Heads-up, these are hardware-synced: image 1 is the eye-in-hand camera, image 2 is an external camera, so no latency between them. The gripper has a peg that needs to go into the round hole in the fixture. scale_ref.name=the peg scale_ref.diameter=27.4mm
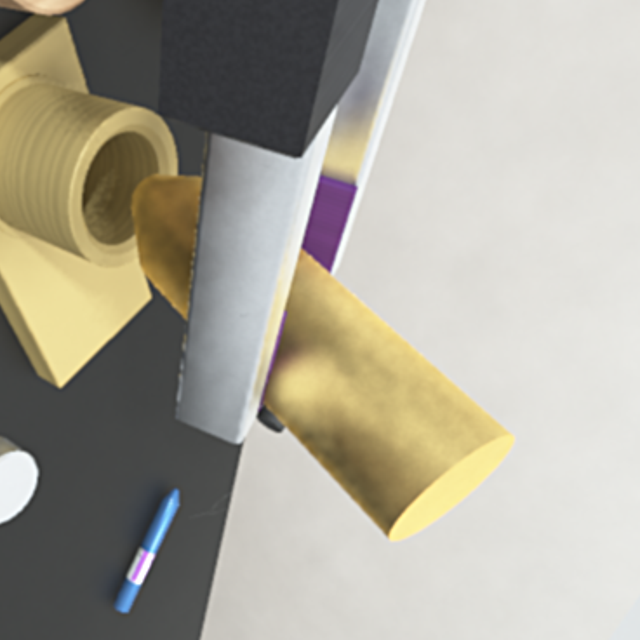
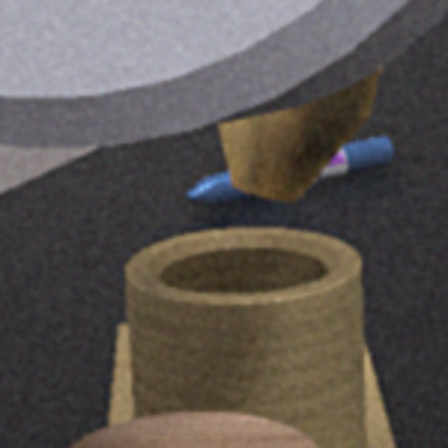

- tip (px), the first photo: (150, 195)
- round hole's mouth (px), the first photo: (127, 192)
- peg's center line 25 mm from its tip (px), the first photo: (209, 254)
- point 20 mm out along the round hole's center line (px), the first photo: (185, 212)
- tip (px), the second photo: (264, 193)
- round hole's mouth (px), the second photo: (242, 262)
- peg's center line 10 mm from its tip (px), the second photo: (278, 134)
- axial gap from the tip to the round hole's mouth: 13.6 mm
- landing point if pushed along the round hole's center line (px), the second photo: (268, 272)
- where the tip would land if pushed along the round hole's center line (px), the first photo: (111, 182)

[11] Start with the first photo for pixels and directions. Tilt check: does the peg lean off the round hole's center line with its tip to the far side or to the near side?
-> far side

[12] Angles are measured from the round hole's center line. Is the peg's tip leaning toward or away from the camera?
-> It's leaning away from the camera.

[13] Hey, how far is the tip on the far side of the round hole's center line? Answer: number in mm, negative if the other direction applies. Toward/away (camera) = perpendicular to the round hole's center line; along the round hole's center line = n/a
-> -7.1

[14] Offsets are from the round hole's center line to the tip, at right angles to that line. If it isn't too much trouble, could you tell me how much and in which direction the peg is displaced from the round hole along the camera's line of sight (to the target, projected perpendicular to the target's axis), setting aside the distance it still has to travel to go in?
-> 7.1 mm toward the camera

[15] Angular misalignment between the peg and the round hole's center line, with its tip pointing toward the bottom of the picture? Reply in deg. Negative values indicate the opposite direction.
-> -17.8

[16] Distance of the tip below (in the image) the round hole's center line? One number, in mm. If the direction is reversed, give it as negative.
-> -1.0

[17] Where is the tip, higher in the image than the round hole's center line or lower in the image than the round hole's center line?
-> higher
